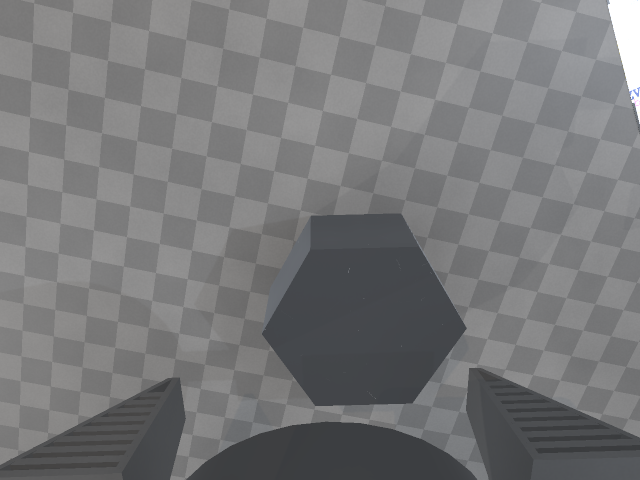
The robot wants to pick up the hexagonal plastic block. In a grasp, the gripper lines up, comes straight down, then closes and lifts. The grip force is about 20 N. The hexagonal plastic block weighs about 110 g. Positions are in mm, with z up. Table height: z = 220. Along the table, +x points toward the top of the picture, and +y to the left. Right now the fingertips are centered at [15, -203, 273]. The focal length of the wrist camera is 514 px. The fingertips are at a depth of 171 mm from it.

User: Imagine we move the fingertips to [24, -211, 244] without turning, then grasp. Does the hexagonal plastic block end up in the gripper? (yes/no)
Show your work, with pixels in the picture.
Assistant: Open fingertips: [219, 330] and [469, 322]
Their height above the table: 24 mm
Way in: clear.
The fingers overlap it by 14 mm from their tips.
Width at the pads: 71 mm
Once gripped, the pads press on it head-on.
Weight: about 110 g
Center of mass: [359, 306], 5 mm horizontally from the middle of where it's gripped
The pads can hold that.
Answer: yes

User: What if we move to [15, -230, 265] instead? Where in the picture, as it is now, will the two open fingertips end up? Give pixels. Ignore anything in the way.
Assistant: [266, 383] and [539, 374]

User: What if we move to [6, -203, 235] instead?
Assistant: [207, 359] and [439, 352]

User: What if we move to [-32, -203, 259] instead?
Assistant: [202, 477] and [446, 469]

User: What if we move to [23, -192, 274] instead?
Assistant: [145, 383] and [437, 373]
